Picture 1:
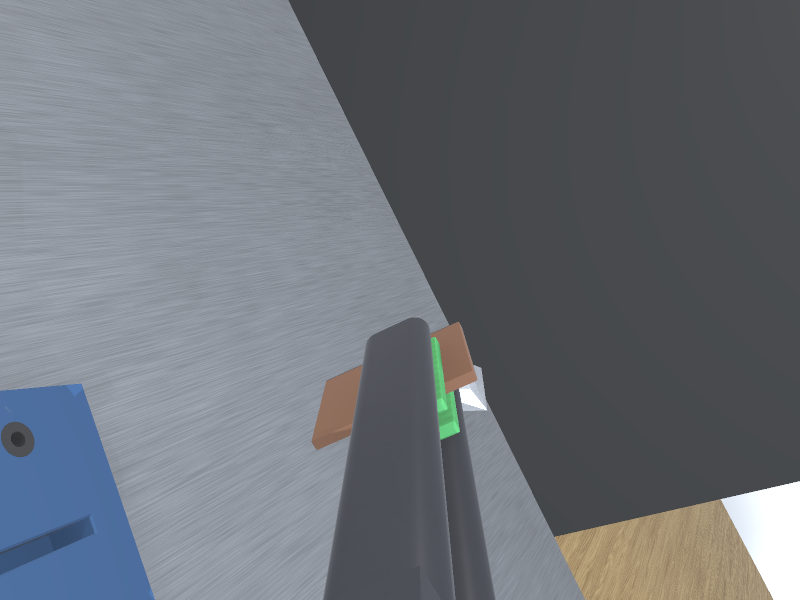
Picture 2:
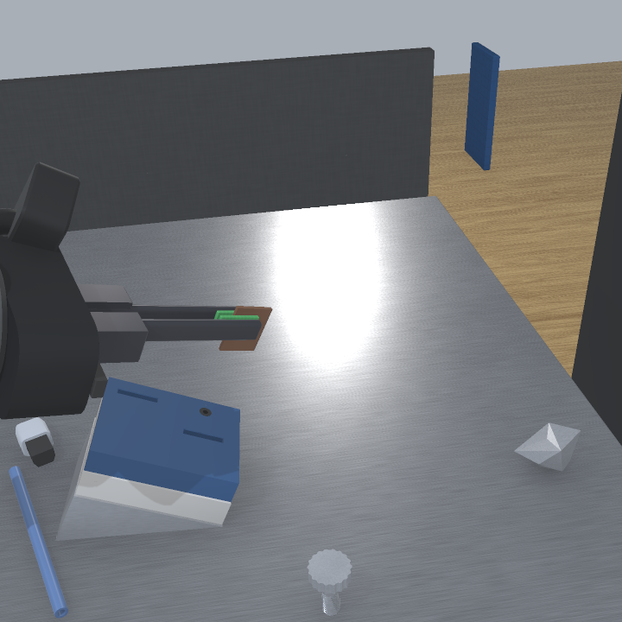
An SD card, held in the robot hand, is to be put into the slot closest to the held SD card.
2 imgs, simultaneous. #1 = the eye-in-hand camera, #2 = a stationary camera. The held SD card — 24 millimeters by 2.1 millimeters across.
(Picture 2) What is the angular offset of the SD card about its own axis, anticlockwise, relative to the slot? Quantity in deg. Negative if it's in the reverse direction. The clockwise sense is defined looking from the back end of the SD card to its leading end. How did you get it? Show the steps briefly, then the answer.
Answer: Across its leading end, its midline runs from (219, 349) to (253, 349)
Matched to the slot, that would run from (217, 344) to (255, 355)
So it's rolled about 26° anticlockwise
So: 26
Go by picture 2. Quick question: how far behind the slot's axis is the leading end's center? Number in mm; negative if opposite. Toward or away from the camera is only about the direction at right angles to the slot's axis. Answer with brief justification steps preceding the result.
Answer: Picture 2: leading end at (236, 349), slot at (203, 435)
Picture 1: leading end at (321, 412), slot at (50, 542)
Let g be the gap along the axis, d the offset away from picture 2's camera, and s the offset to the right in picture 2
s ≈ -0.7 mm
In picture 2 it looks 54.3 mm out along the axis: 0.77 g + 0.64 d = 54.3
In picture 1 it looks -1.7 mm across the axis (down is positive): -0.98 d + 0.22 s = -1.7
Solving: g = 69.2 mm, d = 1.6 mm
So: 1.6
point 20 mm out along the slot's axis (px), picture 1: (125, 509)
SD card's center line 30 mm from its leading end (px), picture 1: (457, 351)
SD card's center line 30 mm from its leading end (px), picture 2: (253, 310)
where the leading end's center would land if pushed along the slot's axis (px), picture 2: (203, 433)
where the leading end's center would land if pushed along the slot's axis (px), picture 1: (47, 535)
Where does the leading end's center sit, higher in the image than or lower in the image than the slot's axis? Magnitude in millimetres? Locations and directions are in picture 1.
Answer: higher, 1.7 mm
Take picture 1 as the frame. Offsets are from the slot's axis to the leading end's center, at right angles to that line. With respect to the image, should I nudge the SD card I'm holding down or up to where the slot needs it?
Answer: down
